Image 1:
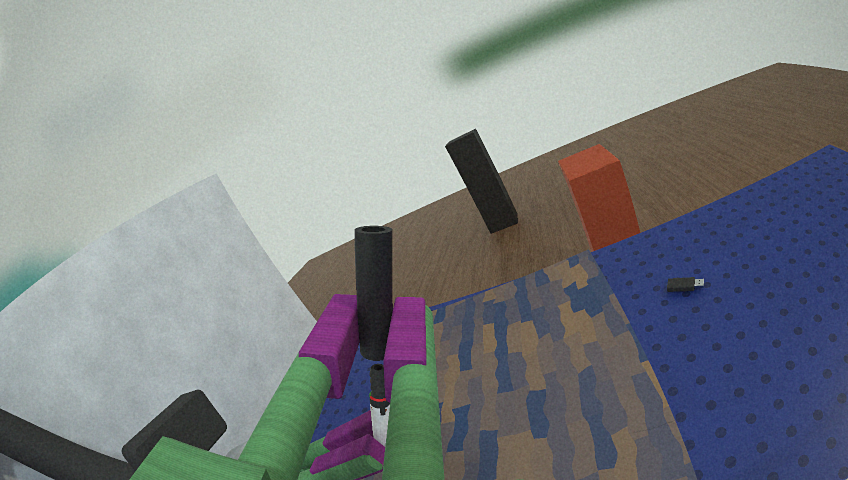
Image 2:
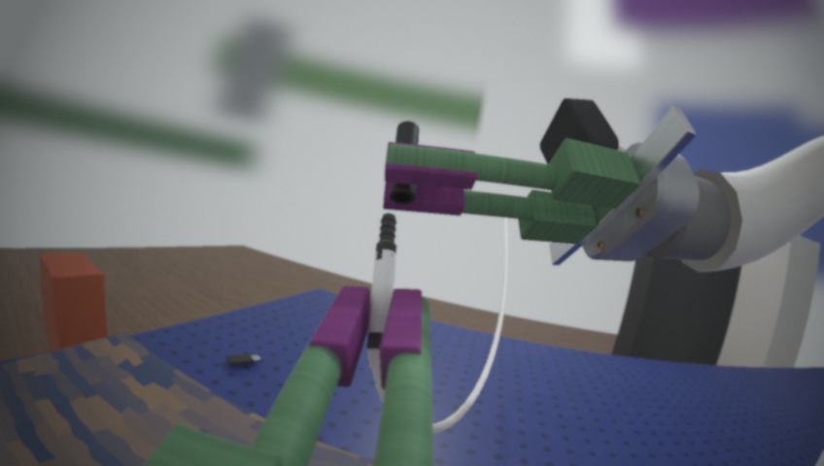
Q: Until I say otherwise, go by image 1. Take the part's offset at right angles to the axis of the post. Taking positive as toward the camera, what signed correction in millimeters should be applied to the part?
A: -4.7 mm

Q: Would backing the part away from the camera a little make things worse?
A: No

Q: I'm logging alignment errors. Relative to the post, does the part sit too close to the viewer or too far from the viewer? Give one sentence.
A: It sits too close to the viewer.
